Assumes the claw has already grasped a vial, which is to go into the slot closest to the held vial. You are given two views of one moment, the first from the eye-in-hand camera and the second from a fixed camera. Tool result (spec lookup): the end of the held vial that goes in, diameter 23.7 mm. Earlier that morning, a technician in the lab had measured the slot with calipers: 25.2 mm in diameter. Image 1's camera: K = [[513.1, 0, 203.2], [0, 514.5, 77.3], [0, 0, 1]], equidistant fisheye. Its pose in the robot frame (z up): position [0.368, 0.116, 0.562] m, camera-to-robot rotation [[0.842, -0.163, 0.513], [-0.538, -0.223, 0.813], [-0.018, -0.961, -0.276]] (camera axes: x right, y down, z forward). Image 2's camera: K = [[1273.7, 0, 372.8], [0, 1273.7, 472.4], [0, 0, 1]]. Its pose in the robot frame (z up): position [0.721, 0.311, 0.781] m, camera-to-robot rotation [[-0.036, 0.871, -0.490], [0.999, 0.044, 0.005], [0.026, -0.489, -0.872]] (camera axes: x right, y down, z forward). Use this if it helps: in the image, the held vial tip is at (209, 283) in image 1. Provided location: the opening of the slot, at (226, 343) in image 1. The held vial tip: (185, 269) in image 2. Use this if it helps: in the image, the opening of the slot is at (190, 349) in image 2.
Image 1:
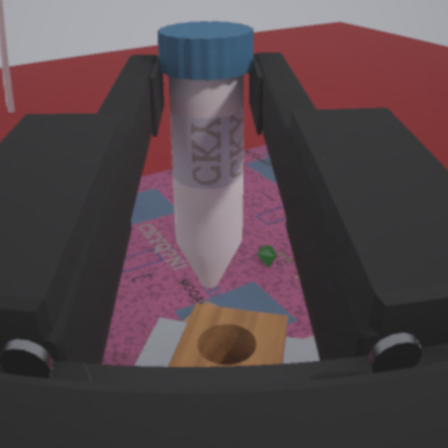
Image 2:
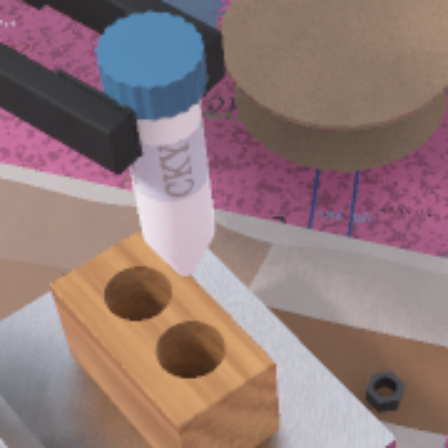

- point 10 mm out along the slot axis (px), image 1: (227, 327)
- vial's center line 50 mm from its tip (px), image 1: (207, 165)
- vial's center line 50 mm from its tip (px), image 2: (168, 166)
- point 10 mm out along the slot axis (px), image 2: (187, 333)
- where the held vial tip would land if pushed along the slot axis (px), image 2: (196, 332)
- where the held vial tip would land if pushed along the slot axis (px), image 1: (210, 349)

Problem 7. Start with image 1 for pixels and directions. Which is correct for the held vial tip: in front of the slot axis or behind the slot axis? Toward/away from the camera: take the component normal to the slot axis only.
in front

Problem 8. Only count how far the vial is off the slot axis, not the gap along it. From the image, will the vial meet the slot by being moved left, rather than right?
No

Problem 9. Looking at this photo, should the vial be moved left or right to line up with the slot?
It should be moved right.

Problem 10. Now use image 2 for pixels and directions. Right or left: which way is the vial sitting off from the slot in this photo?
right

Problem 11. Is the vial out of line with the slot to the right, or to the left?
right
